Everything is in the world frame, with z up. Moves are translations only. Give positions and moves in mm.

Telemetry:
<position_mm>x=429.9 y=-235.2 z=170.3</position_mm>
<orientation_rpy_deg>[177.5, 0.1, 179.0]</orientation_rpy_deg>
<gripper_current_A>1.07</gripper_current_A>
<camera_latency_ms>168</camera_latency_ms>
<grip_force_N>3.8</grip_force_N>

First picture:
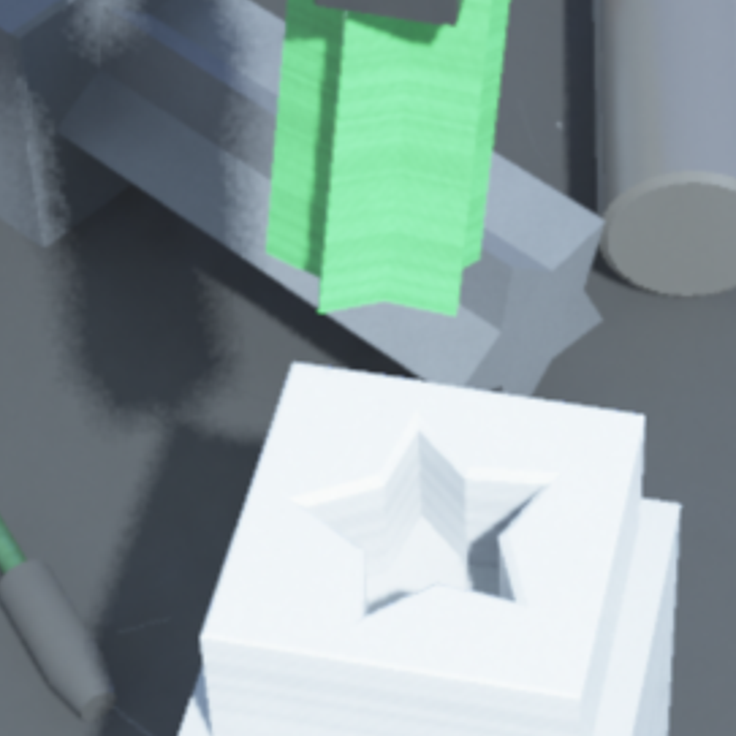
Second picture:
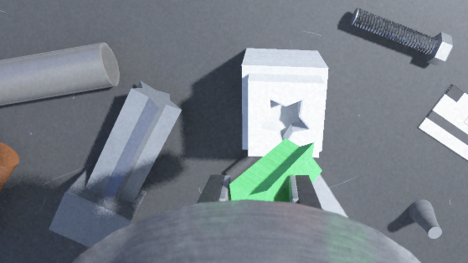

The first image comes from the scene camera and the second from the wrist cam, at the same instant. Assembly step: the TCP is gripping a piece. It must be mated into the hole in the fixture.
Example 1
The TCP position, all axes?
x=429.9 y=-235.2 z=170.3
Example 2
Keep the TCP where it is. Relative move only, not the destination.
x=0.0 y=0.0 z=0.0
